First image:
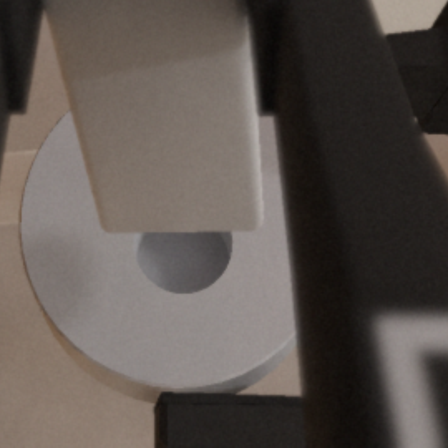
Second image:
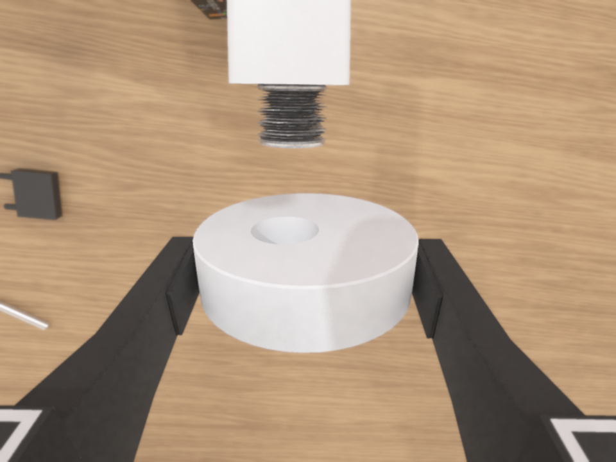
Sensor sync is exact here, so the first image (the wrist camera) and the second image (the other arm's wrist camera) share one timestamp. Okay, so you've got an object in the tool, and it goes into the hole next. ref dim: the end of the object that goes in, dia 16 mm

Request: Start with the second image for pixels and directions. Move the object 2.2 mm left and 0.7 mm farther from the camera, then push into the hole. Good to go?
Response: No. Tilt the object's tail end 3° closer to the camera, pivoting on its leading end. Then make that move, and guide it straight in.
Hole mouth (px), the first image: (182, 241)
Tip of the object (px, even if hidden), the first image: (185, 183)
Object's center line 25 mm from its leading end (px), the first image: (175, 117)
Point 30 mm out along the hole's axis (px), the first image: (182, 179)
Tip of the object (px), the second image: (292, 143)
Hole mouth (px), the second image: (284, 229)
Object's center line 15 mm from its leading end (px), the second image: (292, 73)
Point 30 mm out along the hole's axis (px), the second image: (281, 106)
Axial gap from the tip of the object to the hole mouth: 22.0 mm
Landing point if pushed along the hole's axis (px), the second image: (293, 230)
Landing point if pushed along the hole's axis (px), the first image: (185, 228)
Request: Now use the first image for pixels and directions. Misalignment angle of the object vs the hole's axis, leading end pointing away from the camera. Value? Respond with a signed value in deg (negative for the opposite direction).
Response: -1
